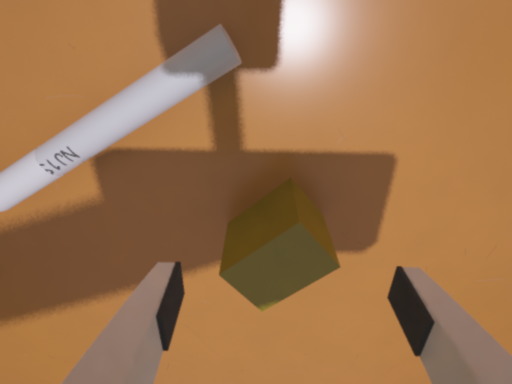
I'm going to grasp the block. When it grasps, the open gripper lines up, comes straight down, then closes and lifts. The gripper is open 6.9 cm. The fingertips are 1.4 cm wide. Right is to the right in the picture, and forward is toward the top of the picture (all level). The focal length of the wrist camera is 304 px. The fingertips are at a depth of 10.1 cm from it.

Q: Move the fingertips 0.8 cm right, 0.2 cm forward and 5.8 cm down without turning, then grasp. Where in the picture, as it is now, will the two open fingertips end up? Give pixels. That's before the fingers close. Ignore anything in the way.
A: [224, 190] and [363, 192]

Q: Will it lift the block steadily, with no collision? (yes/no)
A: no
